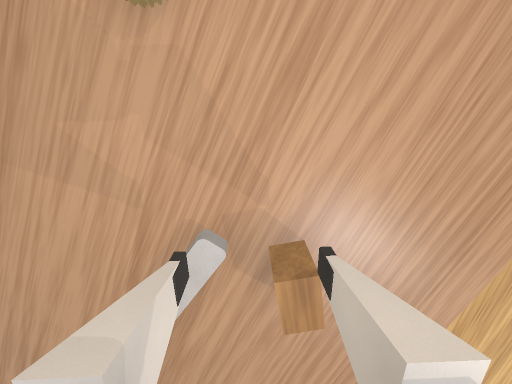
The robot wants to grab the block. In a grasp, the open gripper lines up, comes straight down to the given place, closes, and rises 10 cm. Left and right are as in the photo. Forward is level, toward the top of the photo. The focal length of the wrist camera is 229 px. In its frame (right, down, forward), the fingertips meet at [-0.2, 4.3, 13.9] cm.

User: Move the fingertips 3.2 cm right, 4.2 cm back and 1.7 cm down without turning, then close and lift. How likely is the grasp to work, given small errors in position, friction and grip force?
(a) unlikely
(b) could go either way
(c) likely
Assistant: c
